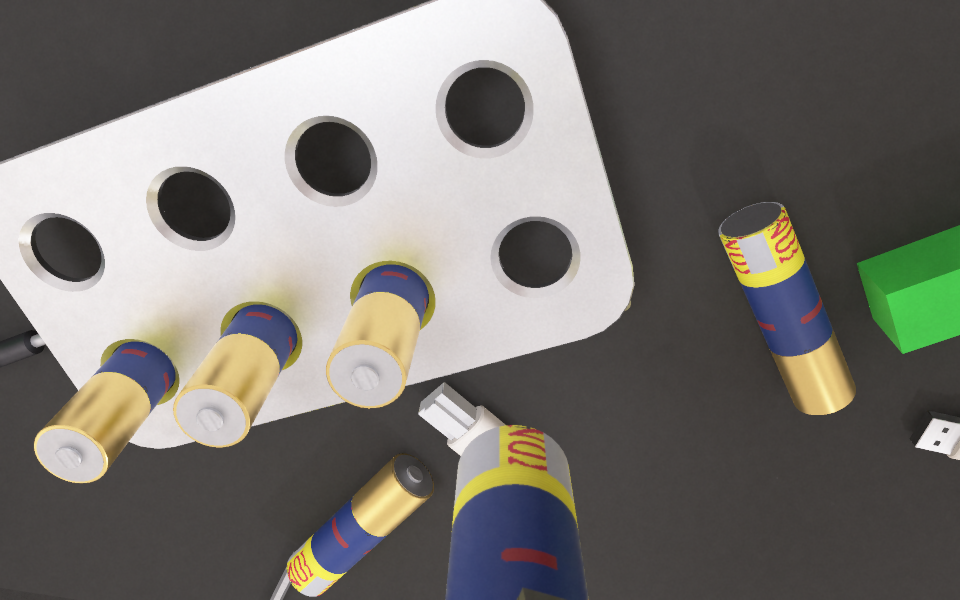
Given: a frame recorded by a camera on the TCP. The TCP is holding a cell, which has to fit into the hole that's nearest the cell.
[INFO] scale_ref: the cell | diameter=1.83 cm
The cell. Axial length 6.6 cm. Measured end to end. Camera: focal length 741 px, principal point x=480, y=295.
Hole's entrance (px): x=535, y=258
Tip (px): x=513, y=472
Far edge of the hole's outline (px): x=534, y=291
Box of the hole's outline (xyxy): [498, 223, 572, 291]
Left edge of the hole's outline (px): x=498, y=258
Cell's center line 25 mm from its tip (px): x=516, y=580
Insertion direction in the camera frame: [0.06, -0.46, 0.89]
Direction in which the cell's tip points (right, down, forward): [0.03, -0.35, 0.94]
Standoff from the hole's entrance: 79 mm
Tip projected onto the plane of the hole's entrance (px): x=519, y=266
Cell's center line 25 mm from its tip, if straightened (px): x=509, y=597
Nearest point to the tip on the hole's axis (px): x=537, y=461
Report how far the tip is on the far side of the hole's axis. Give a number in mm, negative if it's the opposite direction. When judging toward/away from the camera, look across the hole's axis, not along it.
2
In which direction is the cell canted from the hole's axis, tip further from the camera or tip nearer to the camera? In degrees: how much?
Further, 6.8 deg
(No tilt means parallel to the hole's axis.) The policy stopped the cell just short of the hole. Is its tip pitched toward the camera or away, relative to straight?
Its tip is pitched away from the camera.
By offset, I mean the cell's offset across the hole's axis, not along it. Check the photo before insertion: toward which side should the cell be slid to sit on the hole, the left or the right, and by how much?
The right, 4 mm
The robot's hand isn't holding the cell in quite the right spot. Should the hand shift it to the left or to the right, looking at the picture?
It should shift it to the right.
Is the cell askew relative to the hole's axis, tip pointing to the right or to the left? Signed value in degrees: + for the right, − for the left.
-2.1
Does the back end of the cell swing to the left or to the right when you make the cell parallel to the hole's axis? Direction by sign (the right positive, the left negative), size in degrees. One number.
-2.1
